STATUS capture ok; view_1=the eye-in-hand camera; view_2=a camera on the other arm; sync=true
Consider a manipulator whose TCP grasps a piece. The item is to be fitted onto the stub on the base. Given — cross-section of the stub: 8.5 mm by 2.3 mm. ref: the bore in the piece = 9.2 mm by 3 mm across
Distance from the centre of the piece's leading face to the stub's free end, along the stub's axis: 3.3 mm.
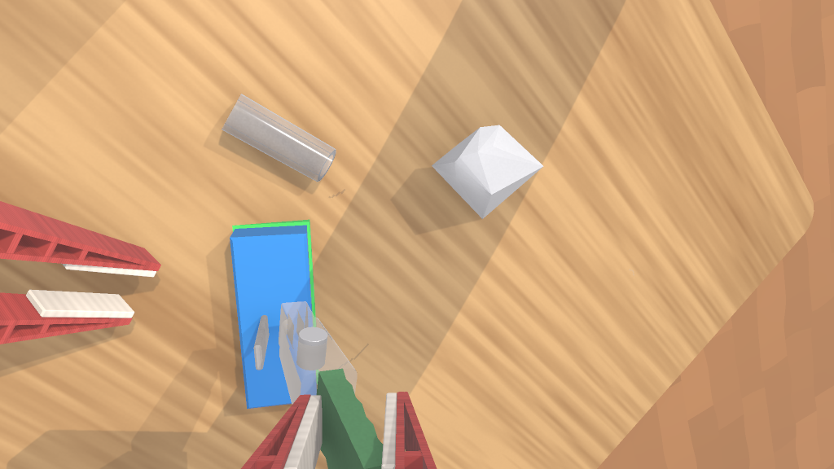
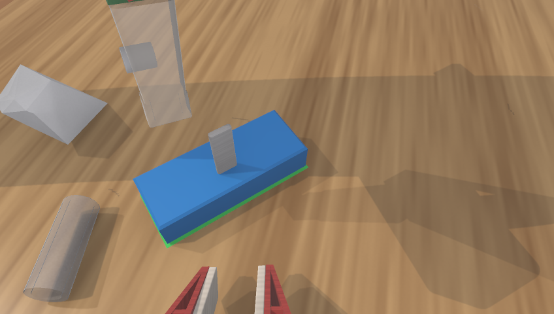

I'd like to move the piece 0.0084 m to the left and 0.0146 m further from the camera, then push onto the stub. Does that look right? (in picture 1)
No. Swing the piece's tail end 15° to the left and 5° nearer to the camera, pivoting on its leading end. Roll it 7° anticlockwise, as seen from its tail end. Then make that move, and slide it straight on.
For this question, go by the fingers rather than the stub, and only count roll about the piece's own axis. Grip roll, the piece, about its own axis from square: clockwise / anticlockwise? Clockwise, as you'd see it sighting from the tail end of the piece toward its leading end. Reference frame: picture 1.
clockwise
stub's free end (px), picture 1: (258,358)
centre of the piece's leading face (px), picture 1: (292,322)
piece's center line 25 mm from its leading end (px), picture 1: (313,368)
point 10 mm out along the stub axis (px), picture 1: (254,374)
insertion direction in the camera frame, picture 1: [-0.19, -0.24, 0.95]
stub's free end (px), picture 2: (219,129)
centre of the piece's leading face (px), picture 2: (169,117)
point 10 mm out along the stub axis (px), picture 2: (215,109)
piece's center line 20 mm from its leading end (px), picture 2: (155,61)
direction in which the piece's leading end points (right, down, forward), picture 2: [0.00, 0.77, 0.64]
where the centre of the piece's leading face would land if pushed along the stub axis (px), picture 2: (171,123)
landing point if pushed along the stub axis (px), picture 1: (292,317)
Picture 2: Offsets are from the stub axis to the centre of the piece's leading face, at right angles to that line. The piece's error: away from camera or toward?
Away from the camera.
